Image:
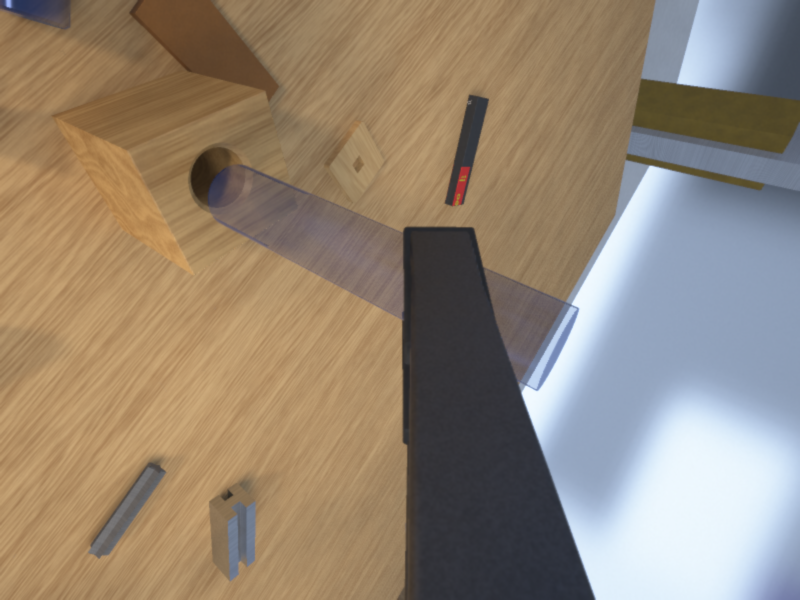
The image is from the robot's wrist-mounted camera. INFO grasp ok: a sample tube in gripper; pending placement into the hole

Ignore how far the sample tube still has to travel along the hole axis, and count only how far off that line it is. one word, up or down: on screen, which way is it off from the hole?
down

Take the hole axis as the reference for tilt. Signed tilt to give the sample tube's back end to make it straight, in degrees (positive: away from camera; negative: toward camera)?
-4°

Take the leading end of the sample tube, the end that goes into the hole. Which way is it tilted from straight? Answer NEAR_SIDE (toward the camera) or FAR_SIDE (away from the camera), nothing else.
NEAR_SIDE

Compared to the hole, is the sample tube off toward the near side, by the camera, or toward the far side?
Toward the near side, 4.3 mm.

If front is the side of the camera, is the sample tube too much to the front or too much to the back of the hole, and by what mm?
Too much to the front, 4.3 mm.

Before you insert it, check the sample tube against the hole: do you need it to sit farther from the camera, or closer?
Farther
